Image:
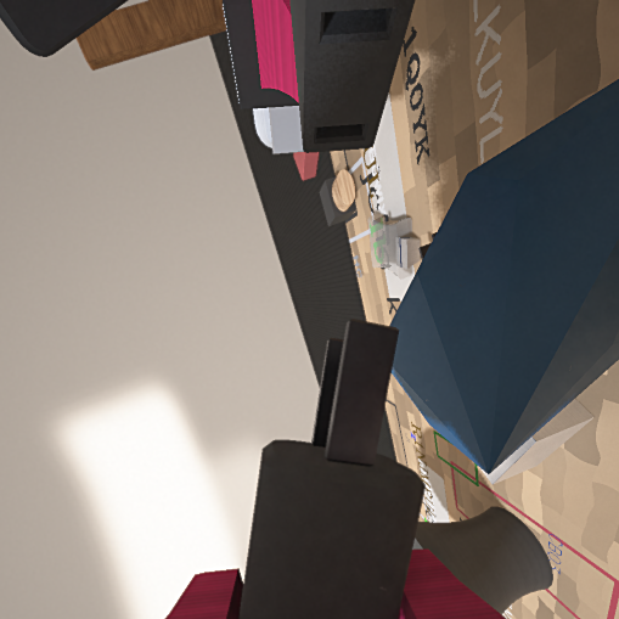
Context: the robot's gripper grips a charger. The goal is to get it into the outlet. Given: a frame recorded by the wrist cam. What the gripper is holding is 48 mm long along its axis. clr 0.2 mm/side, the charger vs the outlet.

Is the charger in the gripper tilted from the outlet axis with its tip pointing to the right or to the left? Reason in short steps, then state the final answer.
Tip at (358, 333)
30 mm back along its center line: (324, 532)
If it were straight, that would be at (373, 535)
The difference has a component of 48.1 px to the left
At about 6.51 px/mm, that's 48.1 / 6.51 = 7.4 mm
Its rear end leans asin(7.4 / 30) = 14° that way, so its tip points to the right
=> Right
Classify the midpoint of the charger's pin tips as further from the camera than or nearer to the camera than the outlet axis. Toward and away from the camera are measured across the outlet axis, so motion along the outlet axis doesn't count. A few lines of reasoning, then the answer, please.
Tip at (358, 333), outlet at (347, 89)
Gap along the axis ≈ 28.1 mm
Pushed straight in, it lands at (342, 113)
Its miss has a component of 23.0 px further from the camera
Scale that way ≈ 7.32 px/mm
Offset = 23.0 / 7.32 = 3.1 mm
=> Further
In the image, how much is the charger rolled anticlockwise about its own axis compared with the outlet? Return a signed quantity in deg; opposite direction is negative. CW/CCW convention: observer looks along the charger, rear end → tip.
-6
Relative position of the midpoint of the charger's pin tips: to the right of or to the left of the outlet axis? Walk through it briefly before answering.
Tip at (358, 333), outlet at (347, 89)
Gap along the axis ≈ 28.1 mm
Pushed straight in, it lands at (342, 113)
Its miss has a component of 6.7 px to the left
Scale that way ≈ 8.18 px/mm
Offset = 6.7 / 8.18 = 0.8 mm
=> Left
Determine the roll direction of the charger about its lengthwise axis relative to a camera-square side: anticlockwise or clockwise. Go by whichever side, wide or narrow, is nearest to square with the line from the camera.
Clockwise
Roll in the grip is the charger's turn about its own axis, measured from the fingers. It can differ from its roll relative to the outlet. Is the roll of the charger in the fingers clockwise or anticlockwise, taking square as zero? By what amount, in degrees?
Clockwise, 5°
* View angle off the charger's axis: 77°
